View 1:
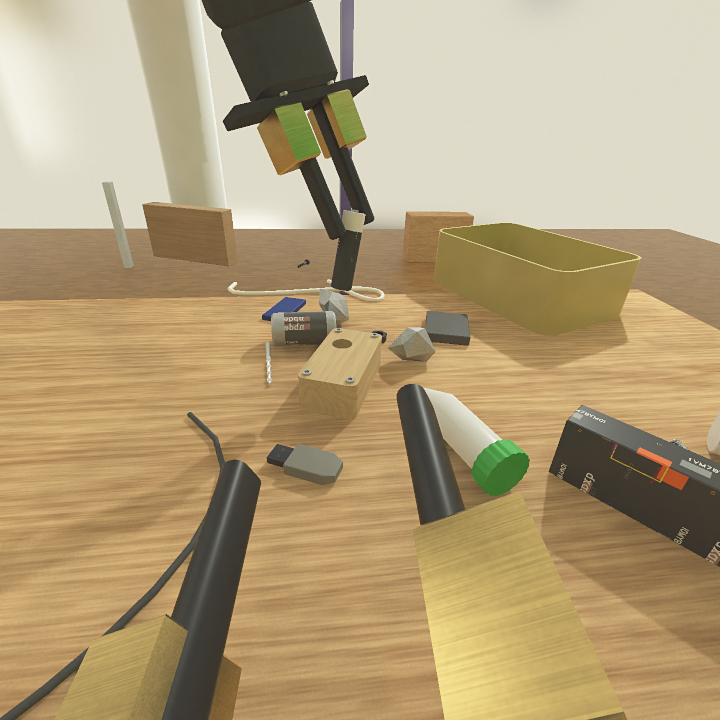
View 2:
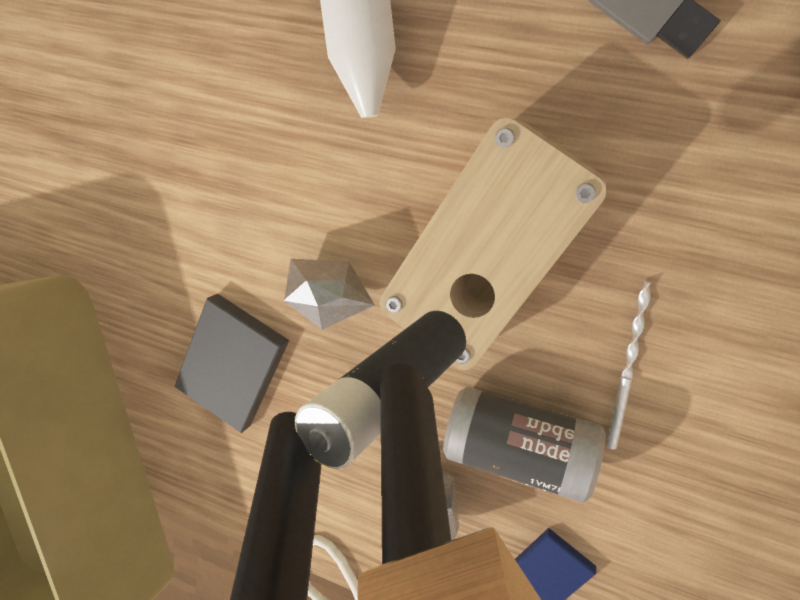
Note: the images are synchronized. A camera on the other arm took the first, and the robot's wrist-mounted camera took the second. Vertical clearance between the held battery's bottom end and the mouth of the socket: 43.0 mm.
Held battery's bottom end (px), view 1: (340, 288)
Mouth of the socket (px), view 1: (342, 343)
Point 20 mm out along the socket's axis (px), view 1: (342, 318)
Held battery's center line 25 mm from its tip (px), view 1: (347, 251)
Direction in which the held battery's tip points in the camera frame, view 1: [-0.19, 0.92, 0.34]
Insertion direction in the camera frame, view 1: [-0.03, 0.87, 0.50]
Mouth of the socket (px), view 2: (472, 295)
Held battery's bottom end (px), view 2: (441, 335)
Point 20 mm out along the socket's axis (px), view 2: (458, 312)
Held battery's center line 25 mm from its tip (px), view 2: (391, 378)
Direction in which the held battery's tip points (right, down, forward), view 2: [0.51, -0.34, 0.79]
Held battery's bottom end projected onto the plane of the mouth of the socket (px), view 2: (475, 294)
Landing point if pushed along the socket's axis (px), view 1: (340, 344)
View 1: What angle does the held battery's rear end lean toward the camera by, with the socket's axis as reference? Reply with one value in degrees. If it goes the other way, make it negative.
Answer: -10
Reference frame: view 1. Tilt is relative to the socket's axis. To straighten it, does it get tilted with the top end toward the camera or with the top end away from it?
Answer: Top toward
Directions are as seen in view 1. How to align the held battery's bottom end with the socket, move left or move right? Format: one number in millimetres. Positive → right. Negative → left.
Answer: 1.0
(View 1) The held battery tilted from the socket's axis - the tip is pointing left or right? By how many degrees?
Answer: 10° left
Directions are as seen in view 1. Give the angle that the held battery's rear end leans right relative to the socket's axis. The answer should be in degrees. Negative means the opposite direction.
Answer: 10
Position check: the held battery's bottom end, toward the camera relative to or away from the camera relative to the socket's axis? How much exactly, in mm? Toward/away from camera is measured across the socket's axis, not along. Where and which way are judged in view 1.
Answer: 0.9 mm toward
